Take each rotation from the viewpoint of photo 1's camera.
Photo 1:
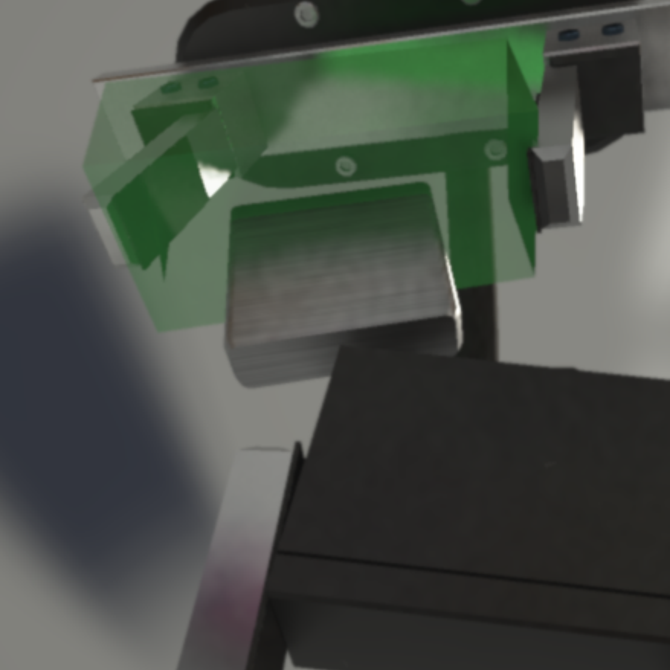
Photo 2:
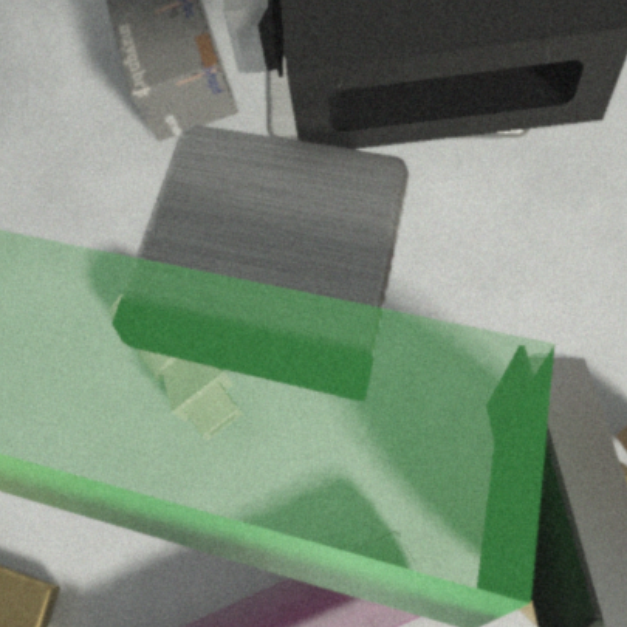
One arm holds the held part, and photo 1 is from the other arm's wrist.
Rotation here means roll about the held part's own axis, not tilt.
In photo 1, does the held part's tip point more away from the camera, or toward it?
toward
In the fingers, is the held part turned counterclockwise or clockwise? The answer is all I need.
clockwise
